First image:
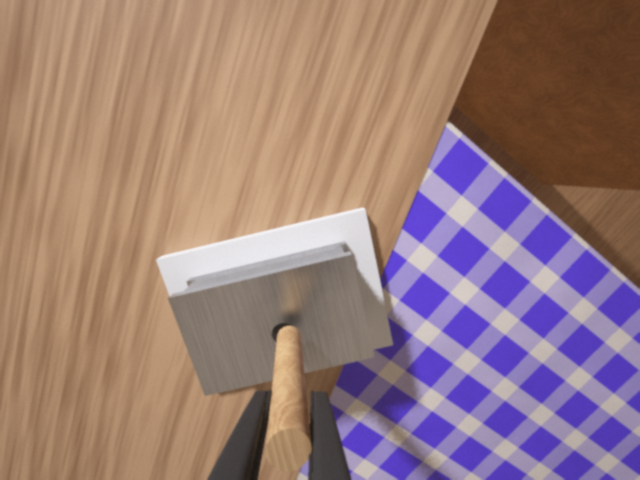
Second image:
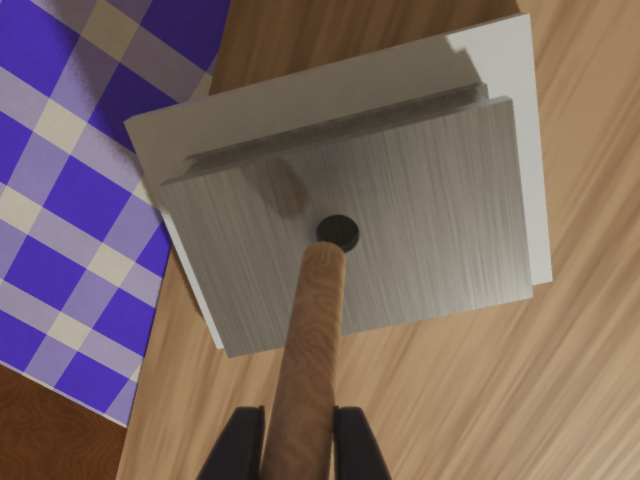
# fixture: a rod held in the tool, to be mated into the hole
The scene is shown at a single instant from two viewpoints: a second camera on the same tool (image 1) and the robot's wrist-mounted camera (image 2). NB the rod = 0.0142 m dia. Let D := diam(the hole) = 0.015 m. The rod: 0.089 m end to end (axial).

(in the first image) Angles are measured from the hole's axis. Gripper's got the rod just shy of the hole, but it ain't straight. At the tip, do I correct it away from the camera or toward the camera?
Toward

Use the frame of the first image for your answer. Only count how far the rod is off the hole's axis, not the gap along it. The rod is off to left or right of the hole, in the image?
Right

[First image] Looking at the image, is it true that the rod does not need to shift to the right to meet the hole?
Yes

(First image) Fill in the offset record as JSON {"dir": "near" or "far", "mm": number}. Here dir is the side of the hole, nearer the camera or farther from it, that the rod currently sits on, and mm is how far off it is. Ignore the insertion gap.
{"dir": "near", "mm": 4}

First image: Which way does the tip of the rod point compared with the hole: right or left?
Left
